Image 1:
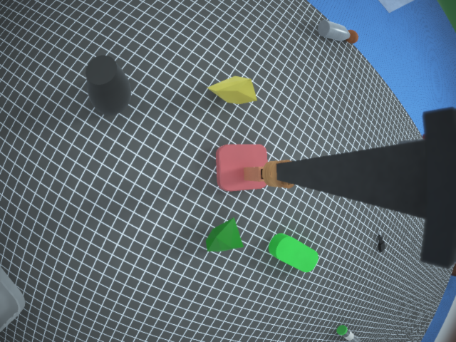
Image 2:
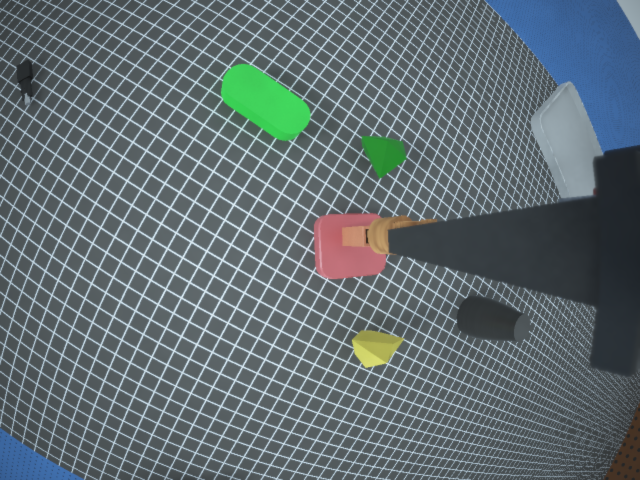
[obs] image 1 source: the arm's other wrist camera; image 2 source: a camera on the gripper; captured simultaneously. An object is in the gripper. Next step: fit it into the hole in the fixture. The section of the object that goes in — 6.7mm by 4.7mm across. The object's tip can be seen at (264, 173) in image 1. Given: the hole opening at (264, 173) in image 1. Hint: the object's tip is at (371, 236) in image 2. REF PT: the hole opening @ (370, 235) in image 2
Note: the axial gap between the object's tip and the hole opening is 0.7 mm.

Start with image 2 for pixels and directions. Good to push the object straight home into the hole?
Yes. It's lined up and straight, so slide it straight in.
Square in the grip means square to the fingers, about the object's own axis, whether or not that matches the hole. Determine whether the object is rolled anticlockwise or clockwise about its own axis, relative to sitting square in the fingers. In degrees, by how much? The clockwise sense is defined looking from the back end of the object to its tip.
0.0 degrees
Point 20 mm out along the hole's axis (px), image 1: (277, 174)
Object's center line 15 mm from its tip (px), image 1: (274, 173)
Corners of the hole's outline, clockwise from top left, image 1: (260, 169), (267, 168), (267, 178), (261, 178)
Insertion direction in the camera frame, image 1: [-0.34, 0.00, 0.94]
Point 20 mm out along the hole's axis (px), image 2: (389, 235)
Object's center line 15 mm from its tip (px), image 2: (384, 235)
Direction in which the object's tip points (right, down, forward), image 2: [-0.33, 0.00, 0.94]
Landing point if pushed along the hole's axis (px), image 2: (370, 236)
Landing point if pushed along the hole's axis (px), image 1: (264, 173)
